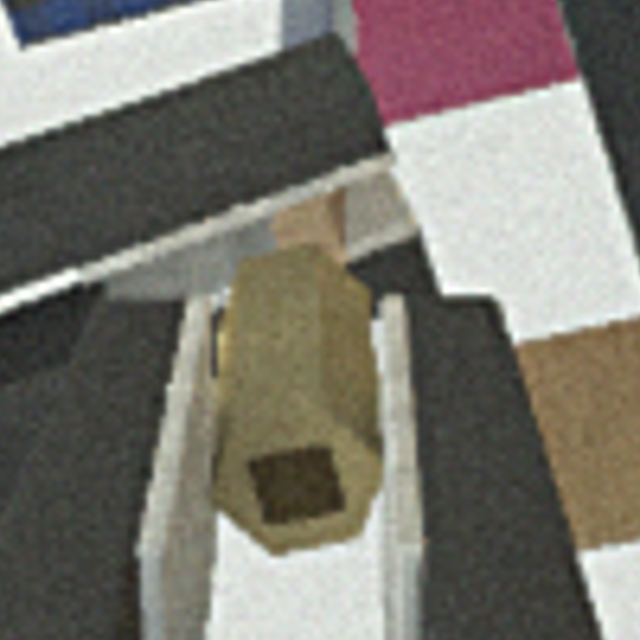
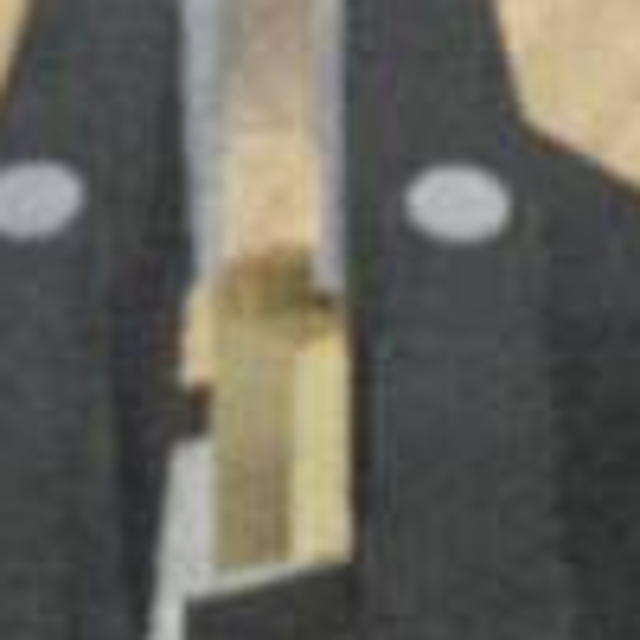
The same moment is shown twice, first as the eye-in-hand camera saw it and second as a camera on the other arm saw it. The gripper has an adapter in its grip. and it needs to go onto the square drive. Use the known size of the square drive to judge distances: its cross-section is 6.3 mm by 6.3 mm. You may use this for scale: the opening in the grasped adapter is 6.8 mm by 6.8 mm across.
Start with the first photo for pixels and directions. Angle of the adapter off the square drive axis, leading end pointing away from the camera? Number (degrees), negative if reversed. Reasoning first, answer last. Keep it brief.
If it were straight, the adapter would be seen about 26° from end-on
It's seen about 28° from end-on
Its rear end leans 28 - 26 = 2° away from the camera, so its leading end points toward the camera
Final answer: -2
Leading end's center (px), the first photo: (294, 307)
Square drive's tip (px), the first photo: (310, 246)
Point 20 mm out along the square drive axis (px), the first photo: (307, 334)
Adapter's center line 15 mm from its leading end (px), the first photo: (295, 389)
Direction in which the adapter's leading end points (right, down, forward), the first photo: [0.02, -0.46, 0.89]
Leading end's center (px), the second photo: (292, 289)
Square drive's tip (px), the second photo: (277, 112)
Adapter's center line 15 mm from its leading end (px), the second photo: (287, 439)
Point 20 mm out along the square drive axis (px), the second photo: (280, 325)
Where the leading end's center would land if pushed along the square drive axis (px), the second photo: (290, 119)
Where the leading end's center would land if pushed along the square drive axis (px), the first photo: (297, 240)
